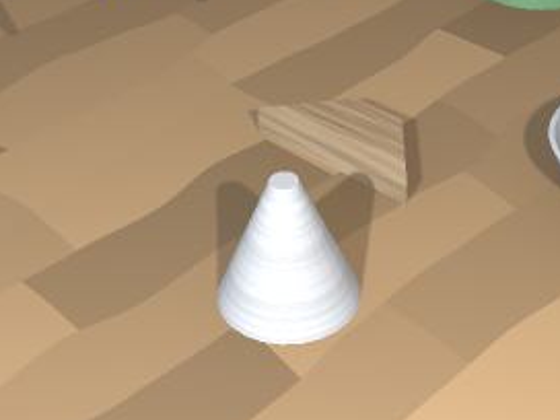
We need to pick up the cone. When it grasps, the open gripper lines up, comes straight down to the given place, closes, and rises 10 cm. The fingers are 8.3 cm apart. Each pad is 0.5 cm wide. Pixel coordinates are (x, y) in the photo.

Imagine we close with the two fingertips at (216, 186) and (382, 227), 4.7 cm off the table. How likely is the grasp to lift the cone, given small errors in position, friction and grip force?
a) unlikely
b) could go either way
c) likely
b
